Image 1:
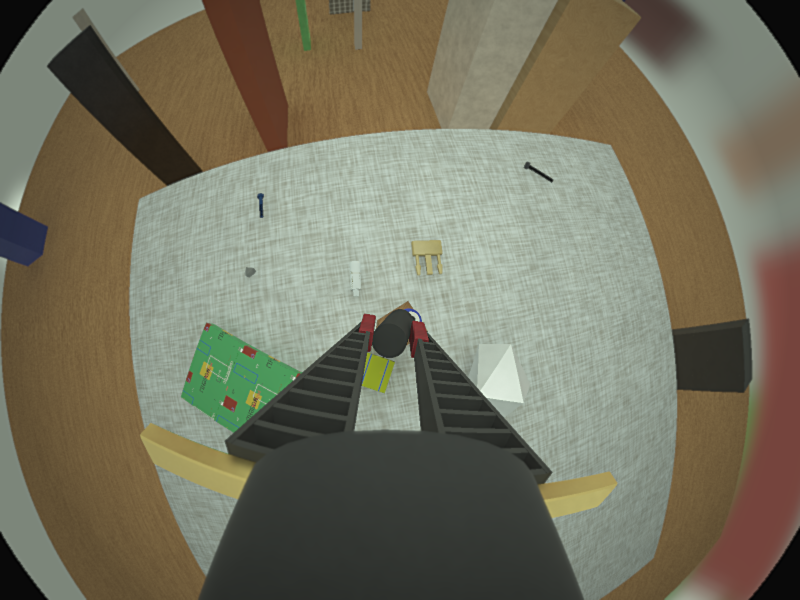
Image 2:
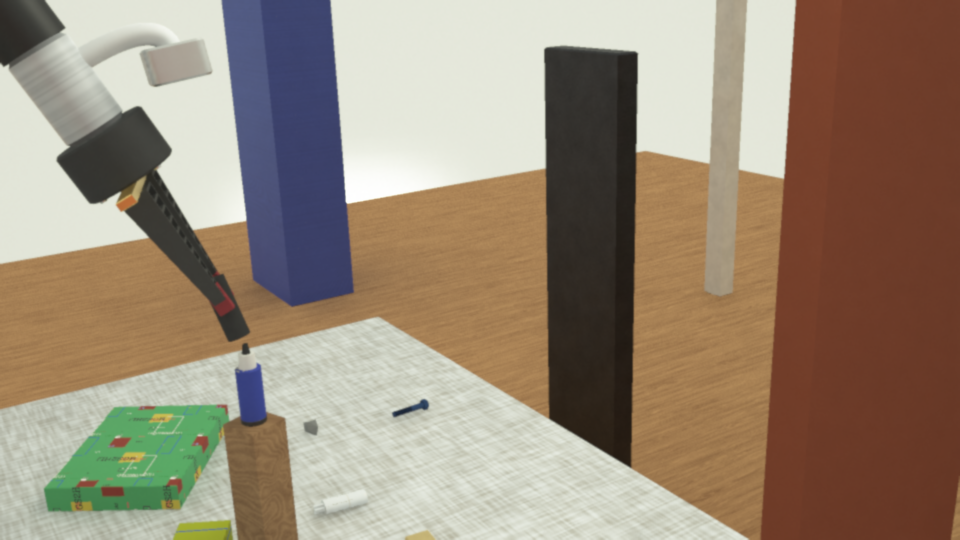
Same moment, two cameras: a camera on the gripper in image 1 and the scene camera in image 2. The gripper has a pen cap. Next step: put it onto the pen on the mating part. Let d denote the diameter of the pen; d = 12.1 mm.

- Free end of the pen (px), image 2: (245, 344)
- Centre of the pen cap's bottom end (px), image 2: (239, 336)
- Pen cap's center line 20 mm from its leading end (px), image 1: (395, 329)
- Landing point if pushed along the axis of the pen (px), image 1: (399, 322)
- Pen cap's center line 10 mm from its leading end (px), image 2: (233, 323)
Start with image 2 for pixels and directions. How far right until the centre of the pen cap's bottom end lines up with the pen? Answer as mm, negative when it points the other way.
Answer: 3.1
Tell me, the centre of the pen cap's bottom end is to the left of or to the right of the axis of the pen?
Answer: Left
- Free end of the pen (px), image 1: (412, 319)
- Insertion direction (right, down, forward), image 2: [0.04, 0.95, 0.31]
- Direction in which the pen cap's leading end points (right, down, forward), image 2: [0.37, 0.91, 0.20]
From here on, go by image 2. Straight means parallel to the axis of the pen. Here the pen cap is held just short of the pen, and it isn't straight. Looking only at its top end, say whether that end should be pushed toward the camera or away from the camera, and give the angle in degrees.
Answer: Toward the camera, 10.5°
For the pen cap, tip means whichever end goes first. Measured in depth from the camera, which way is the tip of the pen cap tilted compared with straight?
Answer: Toward the camera
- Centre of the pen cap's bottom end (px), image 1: (400, 322)
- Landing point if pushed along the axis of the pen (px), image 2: (239, 340)
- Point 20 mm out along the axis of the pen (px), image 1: (417, 315)
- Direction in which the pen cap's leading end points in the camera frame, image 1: [0.12, -0.12, 0.98]
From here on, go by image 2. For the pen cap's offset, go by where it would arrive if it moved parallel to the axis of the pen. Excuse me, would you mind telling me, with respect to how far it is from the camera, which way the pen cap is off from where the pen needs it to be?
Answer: Too far from the camera
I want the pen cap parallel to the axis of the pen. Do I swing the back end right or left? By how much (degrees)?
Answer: 17.3° right
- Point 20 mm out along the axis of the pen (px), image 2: (241, 316)
